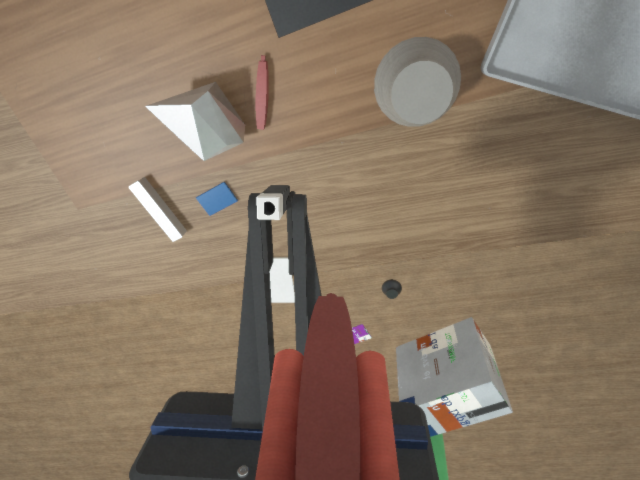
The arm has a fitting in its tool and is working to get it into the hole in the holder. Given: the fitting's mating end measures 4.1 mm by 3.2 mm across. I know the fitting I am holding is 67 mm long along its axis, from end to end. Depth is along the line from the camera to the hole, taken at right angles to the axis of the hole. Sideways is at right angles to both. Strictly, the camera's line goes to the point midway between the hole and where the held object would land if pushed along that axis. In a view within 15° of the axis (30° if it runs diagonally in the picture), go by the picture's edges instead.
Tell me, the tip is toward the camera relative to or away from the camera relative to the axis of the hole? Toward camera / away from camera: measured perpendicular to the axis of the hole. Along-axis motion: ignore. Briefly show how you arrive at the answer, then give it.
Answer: Tip at (330, 300), hole at (268, 208)
Gap along the axis ≈ 25.4 mm
Pushed straight in, it lands at (334, 265)
Its miss has a component of 29.3 px away from the camera
Scale that way ≈ 2.97 px/mm
Offset = 29.3 / 2.97 = 9.9 mm
Final answer: away
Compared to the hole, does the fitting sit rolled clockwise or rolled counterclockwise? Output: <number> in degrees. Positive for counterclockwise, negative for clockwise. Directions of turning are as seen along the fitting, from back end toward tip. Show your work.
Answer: Across its tip, its midline runs from (324, 299) to (337, 300)
Matched to the hole, that would run from (324, 299) to (337, 300)
So it's rolled about 0°
Final answer: 0
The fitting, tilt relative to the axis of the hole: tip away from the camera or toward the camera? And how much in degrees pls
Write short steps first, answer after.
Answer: If it were straight, the fitting would be seen about 26° from end-on
It's seen about 25° from end-on
Its back end leans 26 - 25 = 1° toward the camera, so its tip points away from the camera
Final answer: away, 1 degree
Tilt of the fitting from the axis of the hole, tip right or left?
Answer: left
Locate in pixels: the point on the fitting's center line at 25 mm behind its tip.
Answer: (329, 352)
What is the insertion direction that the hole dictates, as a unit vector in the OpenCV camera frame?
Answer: [0.06, -0.28, 0.96]
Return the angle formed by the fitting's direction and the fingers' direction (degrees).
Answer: 18 degrees
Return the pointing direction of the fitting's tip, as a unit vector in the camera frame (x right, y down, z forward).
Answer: [0.02, -0.28, 0.96]
